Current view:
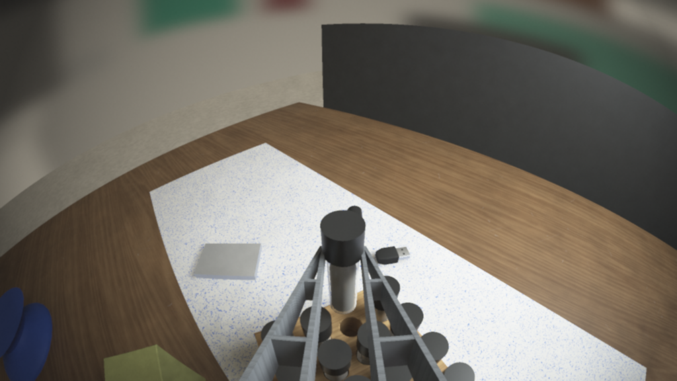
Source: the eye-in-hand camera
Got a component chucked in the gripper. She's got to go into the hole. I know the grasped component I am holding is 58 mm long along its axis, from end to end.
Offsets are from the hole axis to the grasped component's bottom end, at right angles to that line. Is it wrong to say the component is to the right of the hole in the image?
Yes
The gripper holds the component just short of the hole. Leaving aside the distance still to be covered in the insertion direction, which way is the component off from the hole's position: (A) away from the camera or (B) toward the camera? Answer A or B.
B
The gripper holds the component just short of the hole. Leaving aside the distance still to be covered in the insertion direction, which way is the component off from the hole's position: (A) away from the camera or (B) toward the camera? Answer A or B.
B
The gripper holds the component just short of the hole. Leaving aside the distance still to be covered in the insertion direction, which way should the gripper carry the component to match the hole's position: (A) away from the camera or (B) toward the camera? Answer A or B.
A
